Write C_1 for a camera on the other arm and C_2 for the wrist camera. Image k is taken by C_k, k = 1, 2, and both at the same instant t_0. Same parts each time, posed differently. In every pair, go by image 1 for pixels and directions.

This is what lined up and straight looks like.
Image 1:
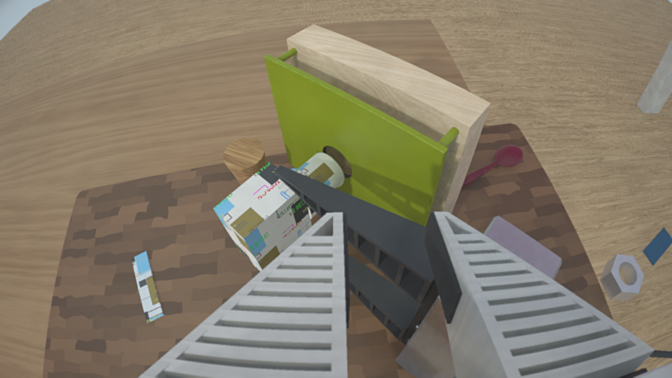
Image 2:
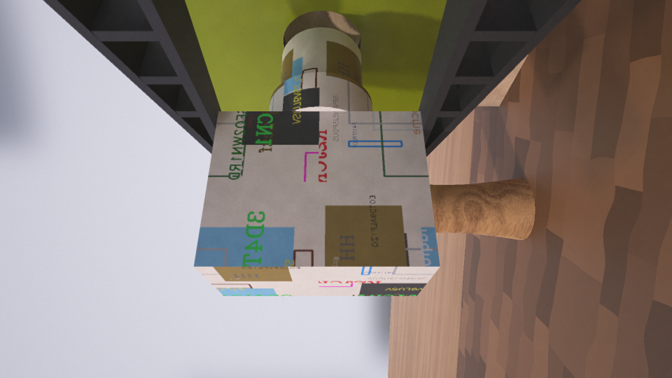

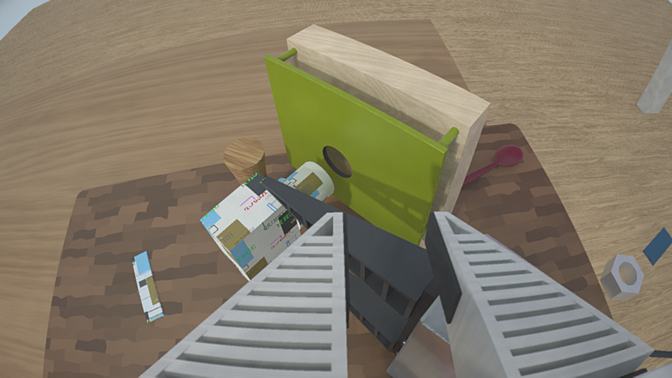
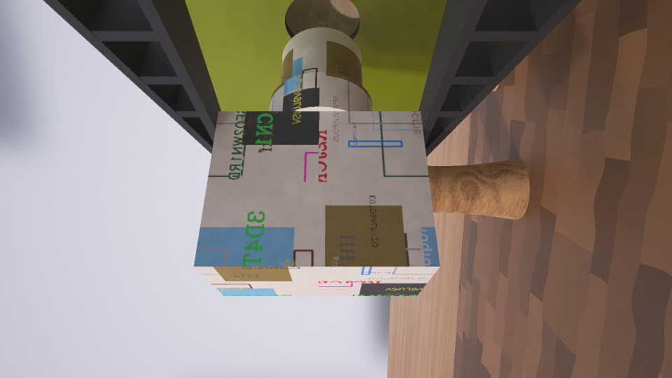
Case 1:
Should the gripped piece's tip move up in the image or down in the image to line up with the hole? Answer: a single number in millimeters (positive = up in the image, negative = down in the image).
0.0
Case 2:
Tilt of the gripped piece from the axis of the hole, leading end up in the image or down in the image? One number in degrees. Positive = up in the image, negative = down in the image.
0
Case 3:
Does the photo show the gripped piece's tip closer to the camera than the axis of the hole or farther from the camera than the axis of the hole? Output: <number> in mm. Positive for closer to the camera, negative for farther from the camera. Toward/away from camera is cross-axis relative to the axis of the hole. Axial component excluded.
0.0
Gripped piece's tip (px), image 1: (319, 177)
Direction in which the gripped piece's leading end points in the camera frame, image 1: [0.67, -0.62, 0.40]

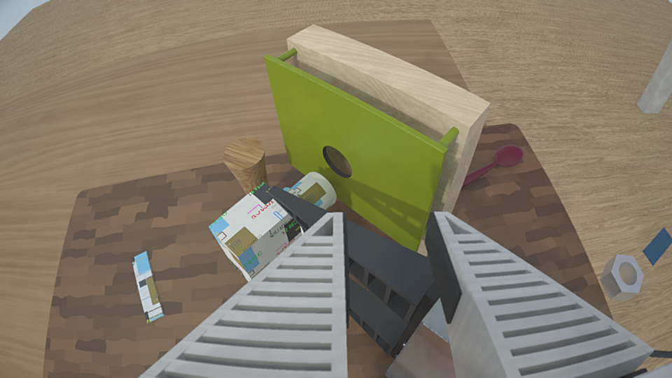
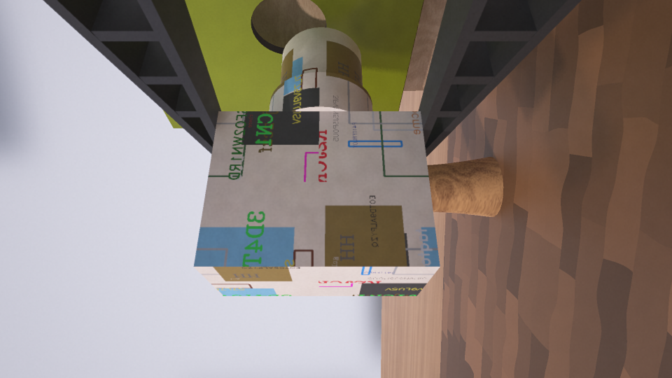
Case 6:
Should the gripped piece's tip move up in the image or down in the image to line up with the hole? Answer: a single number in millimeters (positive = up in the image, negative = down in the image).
+6.4
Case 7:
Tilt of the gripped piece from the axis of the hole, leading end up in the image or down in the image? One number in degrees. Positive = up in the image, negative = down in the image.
-1
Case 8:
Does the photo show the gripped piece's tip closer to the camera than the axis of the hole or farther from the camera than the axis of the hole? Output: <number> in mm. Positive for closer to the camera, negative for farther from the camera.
-10.1
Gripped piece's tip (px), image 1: (322, 186)
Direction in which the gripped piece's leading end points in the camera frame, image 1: [0.68, -0.60, 0.42]
